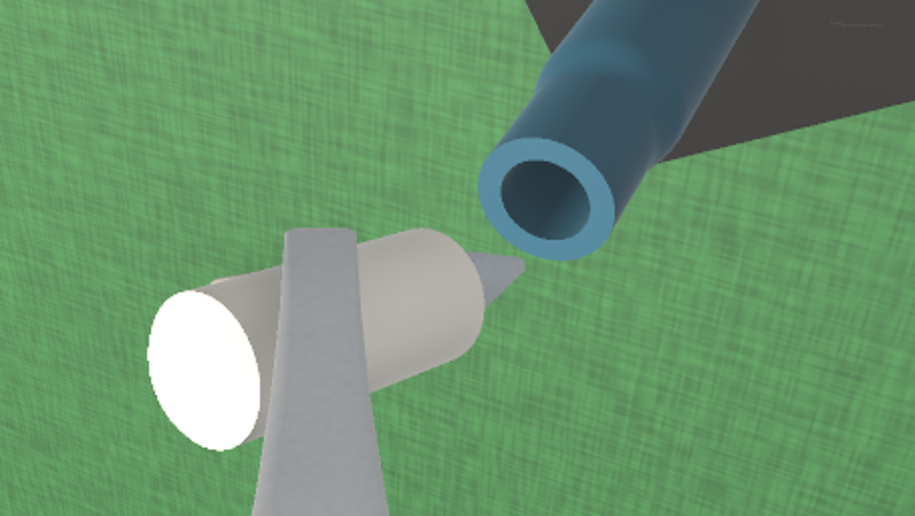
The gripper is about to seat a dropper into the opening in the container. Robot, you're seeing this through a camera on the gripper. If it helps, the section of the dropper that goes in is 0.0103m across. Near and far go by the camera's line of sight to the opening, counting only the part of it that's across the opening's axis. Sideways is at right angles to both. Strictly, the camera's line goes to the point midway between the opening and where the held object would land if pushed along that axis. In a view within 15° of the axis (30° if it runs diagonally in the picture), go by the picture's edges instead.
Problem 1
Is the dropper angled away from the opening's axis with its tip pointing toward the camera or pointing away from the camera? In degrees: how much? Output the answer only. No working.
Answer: Away, 11°
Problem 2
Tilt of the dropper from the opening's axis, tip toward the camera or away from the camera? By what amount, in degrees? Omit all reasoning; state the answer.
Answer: Away, 11°
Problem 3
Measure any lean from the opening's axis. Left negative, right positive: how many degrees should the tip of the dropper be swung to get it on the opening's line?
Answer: -22°
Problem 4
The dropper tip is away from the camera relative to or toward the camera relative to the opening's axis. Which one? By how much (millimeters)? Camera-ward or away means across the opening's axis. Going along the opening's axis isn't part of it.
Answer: Away, 1.1 mm
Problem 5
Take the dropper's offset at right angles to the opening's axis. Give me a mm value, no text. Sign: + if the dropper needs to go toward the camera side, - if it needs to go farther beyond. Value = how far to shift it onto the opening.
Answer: 1.1
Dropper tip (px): (517,265)
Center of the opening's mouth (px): (544,200)
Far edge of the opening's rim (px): (524,230)
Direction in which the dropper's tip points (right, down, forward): [0.68, -0.19, 0.71]
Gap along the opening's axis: 11.5 mm
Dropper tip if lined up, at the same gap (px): (510,252)
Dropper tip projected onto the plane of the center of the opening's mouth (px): (551,213)
